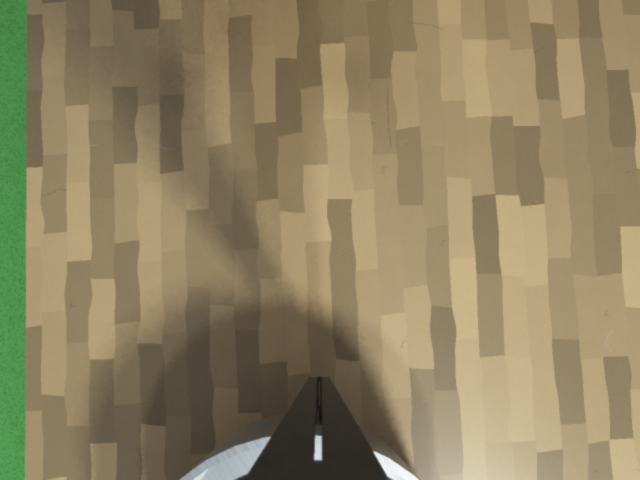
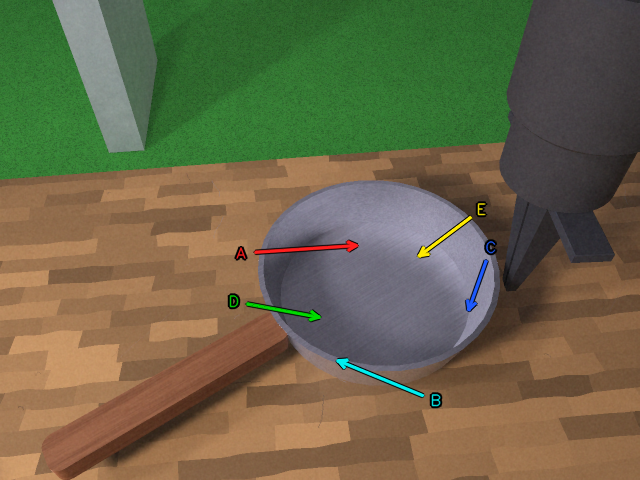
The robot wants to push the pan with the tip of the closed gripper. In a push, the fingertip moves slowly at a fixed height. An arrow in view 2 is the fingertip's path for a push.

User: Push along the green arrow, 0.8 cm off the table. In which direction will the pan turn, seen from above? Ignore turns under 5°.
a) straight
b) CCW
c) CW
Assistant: b
